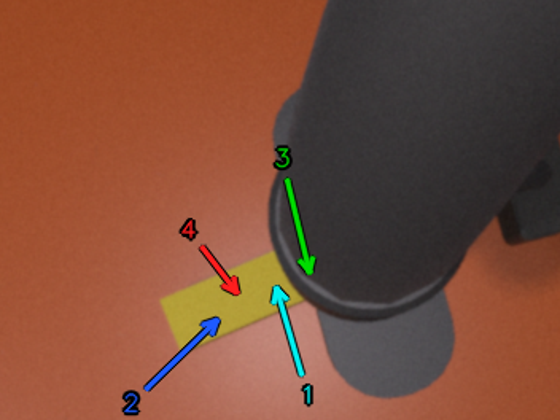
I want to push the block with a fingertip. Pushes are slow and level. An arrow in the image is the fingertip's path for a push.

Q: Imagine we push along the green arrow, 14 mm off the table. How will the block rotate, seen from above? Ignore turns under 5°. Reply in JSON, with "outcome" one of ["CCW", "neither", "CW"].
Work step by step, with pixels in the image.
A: The push goes from (287, 180) to (309, 271).
In the image, it goes mostly down.
The center of mass is at (240, 297).
The push's line passes right of the center of mass.
Pushing down, right of the center of mass, turns it clockwise.
Answer: {"outcome": "CW"}
